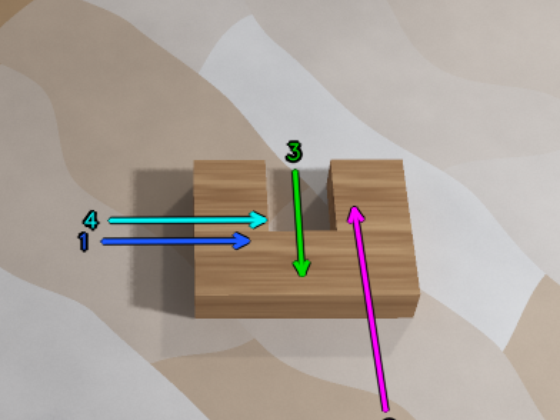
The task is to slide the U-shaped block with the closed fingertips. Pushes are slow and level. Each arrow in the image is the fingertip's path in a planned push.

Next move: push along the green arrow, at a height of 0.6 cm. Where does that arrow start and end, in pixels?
From (295, 171) to (302, 274)

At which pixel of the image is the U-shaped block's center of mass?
(301, 243)

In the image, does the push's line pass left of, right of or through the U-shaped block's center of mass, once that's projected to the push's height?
Through it

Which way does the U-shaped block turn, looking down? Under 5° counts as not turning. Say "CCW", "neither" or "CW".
neither
